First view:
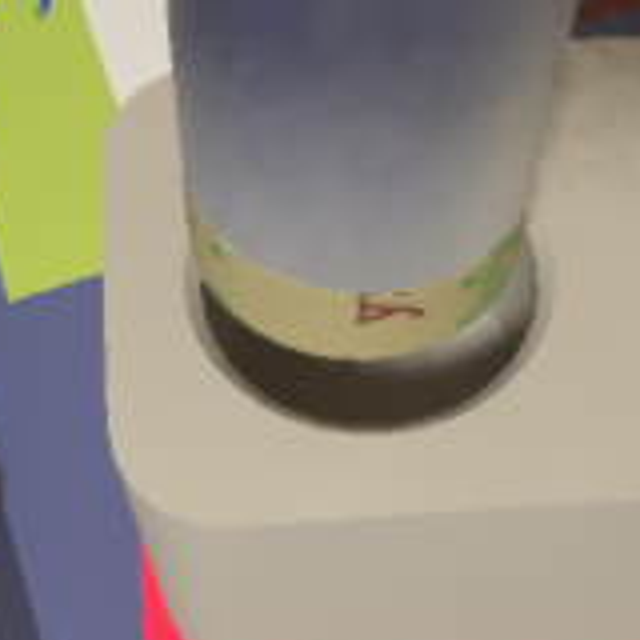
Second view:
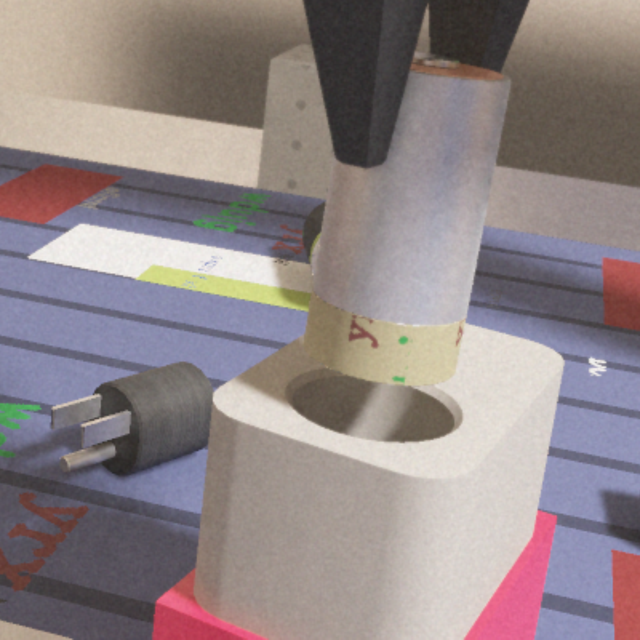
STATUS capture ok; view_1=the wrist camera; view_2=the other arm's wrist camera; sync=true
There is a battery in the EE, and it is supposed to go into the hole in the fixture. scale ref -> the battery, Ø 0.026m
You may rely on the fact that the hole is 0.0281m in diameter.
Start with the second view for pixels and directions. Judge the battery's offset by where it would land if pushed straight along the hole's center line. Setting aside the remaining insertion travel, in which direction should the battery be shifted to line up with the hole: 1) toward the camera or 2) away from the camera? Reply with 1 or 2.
2

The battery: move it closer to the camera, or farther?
Farther

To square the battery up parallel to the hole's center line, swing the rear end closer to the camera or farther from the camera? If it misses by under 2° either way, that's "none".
Closer
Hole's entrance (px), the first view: [369, 269]
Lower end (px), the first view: [354, 217]
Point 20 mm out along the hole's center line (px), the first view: [366, 131]
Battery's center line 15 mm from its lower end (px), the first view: [362, 108]
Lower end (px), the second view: [378, 357]
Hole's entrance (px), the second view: [373, 402]
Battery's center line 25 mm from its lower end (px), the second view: [403, 215]
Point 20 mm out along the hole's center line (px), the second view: [389, 292]
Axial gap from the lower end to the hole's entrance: 8.6 mm
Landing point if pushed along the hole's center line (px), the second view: [372, 404]
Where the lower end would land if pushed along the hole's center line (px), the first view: [356, 272]

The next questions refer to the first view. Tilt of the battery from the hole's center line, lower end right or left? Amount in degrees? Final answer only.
3° left

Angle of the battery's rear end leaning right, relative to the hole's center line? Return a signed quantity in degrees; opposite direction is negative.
3
